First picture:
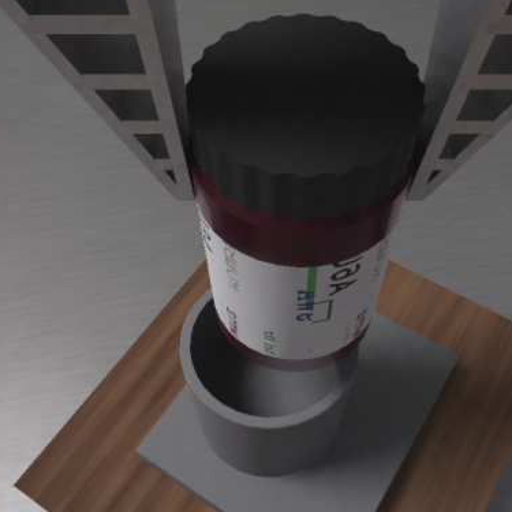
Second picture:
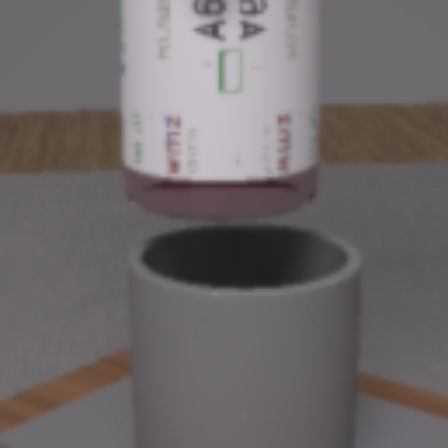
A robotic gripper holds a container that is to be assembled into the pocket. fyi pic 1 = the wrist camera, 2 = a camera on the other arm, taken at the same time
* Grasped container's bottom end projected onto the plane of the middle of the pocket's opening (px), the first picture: (292, 323)
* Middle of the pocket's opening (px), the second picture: (244, 255)
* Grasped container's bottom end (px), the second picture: (220, 197)
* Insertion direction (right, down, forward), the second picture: [0.00, 0.95, 0.31]
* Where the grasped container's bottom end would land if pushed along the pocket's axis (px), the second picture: (221, 245)
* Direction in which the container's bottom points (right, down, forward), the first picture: [0.01, 0.50, 0.87]
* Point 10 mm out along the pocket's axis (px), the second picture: (244, 216)
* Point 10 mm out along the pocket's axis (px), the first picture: (269, 327)
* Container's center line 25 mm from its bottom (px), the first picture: (296, 256)
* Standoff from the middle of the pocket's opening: 13 mm
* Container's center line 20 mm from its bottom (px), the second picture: (220, 119)
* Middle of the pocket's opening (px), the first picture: (269, 341)
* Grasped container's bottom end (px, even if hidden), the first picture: (293, 303)
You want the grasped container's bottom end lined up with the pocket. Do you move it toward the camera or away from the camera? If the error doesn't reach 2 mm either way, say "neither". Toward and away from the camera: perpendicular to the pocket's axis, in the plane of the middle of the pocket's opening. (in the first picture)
Toward
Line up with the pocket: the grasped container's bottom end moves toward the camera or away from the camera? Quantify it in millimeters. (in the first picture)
7 mm toward
